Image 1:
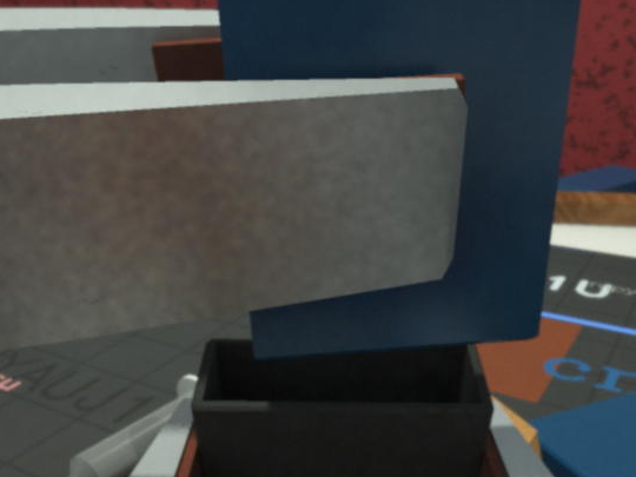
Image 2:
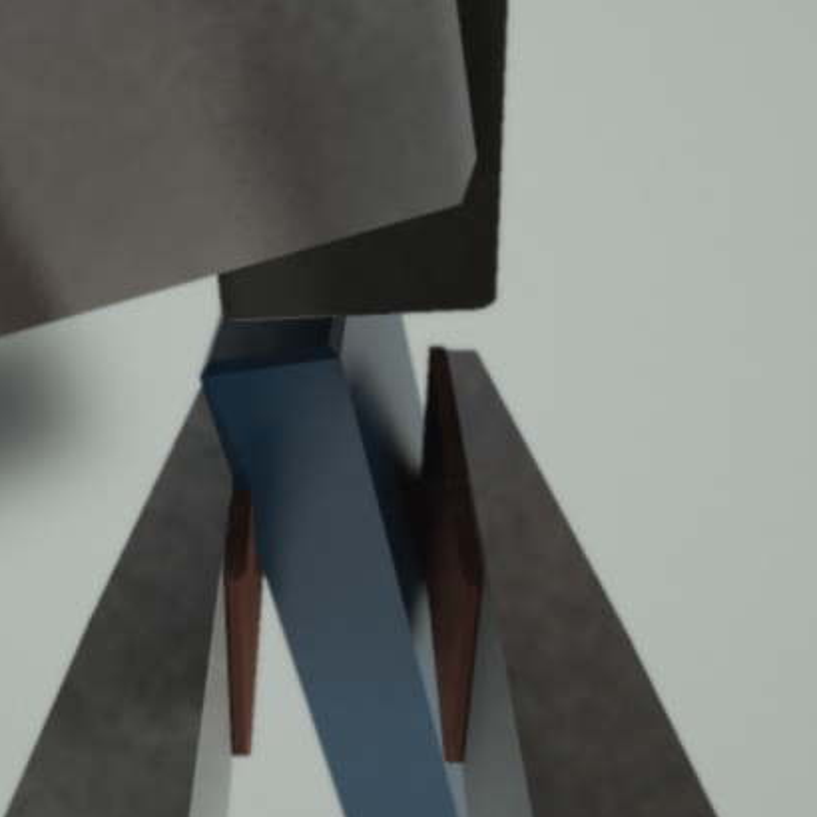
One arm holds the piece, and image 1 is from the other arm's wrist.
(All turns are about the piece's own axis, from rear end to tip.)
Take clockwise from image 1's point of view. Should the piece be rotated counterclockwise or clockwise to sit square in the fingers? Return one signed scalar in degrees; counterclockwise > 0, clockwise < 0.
-5

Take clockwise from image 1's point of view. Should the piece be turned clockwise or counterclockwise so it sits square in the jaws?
clockwise

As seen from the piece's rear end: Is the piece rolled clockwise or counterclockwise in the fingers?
counterclockwise

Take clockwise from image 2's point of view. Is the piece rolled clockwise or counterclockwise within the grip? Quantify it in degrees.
clockwise, 5°

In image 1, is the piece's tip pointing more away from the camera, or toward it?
away

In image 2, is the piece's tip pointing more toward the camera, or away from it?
toward
